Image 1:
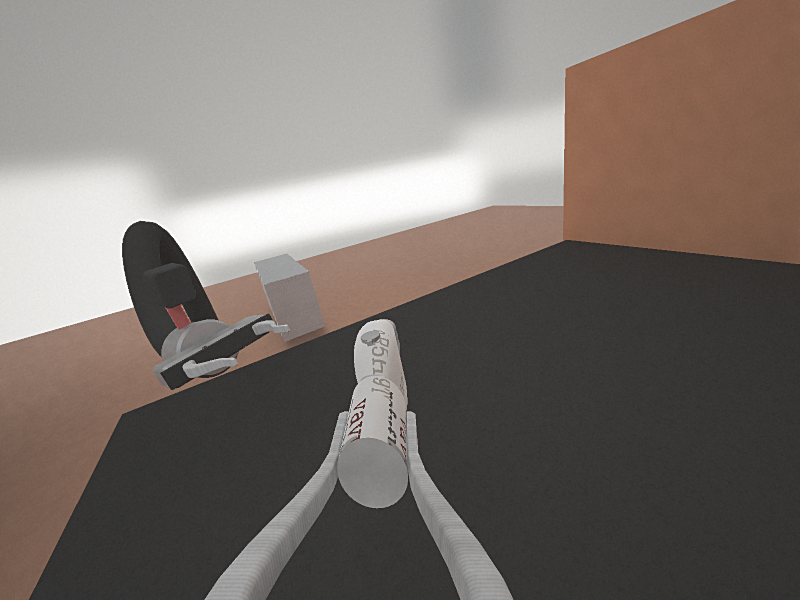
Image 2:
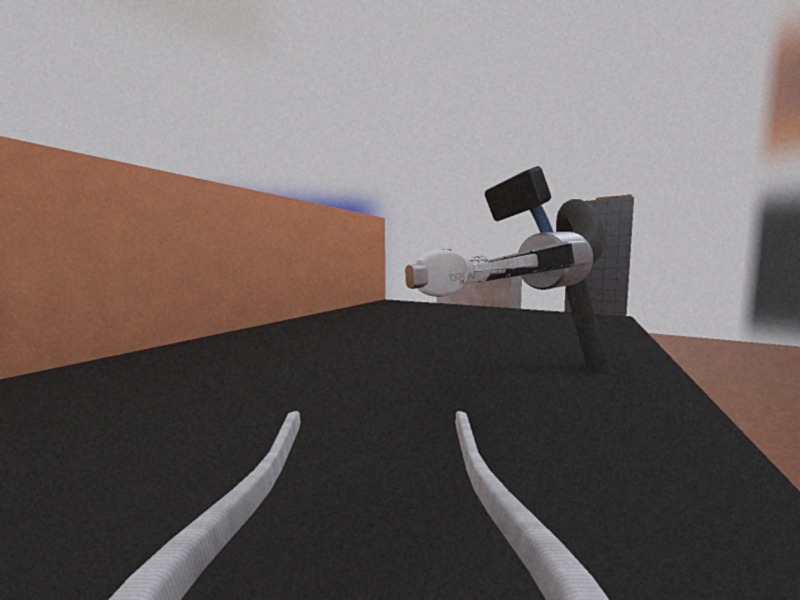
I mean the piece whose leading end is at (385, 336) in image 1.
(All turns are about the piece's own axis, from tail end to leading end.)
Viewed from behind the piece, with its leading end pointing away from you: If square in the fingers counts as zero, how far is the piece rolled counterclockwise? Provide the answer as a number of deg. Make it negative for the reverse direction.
11

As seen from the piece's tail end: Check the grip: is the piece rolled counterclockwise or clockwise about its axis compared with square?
counterclockwise

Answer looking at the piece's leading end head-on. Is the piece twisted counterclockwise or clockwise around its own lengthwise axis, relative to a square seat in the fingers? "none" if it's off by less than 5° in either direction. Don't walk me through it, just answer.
clockwise

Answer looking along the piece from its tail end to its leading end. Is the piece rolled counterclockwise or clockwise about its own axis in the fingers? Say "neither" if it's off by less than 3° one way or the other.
counterclockwise

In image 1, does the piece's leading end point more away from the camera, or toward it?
away
